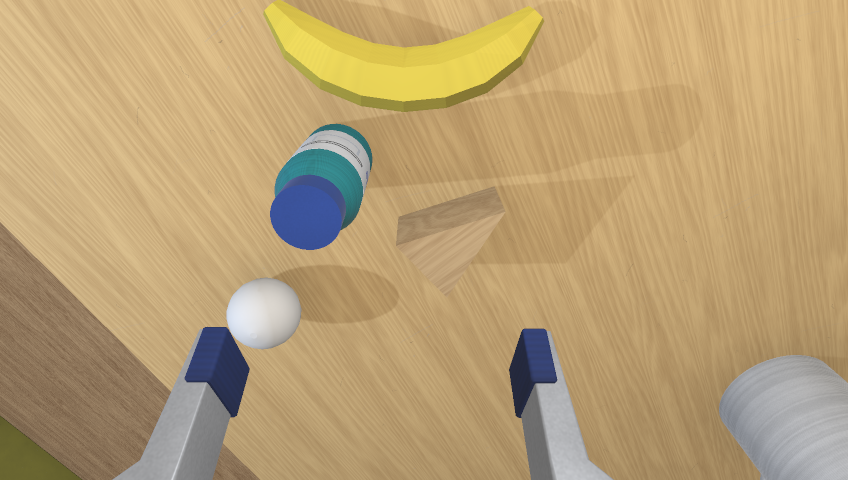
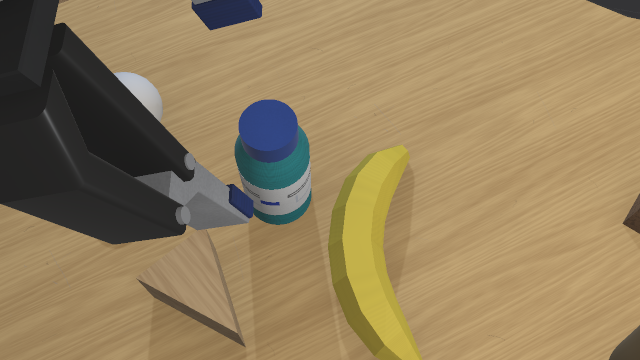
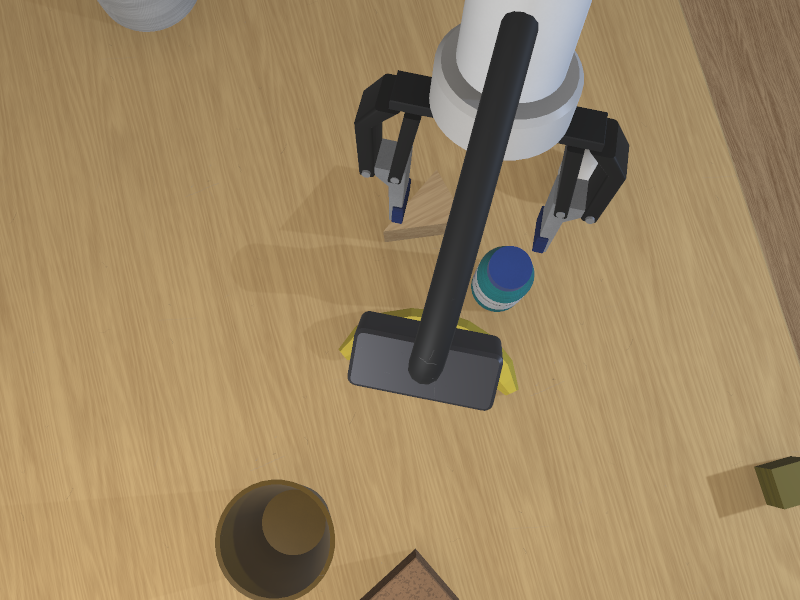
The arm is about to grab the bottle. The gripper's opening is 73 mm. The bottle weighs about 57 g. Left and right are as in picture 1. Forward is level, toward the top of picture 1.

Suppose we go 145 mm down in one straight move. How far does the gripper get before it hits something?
About 67 mm
